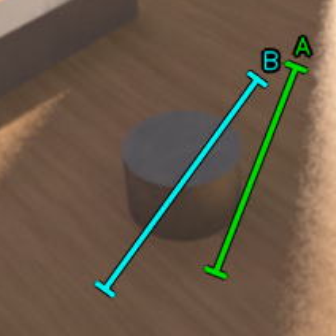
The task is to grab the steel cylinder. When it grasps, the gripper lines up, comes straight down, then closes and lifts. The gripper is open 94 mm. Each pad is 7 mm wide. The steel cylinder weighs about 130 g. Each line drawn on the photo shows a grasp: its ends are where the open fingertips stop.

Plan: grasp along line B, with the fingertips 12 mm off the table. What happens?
It's held firmly, and lifts cleanly.
